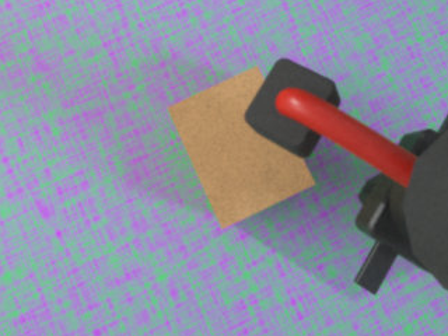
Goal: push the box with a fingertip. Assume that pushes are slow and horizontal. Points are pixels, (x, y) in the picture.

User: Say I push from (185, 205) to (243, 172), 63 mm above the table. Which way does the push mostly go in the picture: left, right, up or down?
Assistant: right

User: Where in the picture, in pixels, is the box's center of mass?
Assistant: (239, 147)

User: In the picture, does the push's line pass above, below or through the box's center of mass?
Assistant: Below it

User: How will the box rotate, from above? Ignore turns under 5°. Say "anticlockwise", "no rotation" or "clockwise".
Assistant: anticlockwise
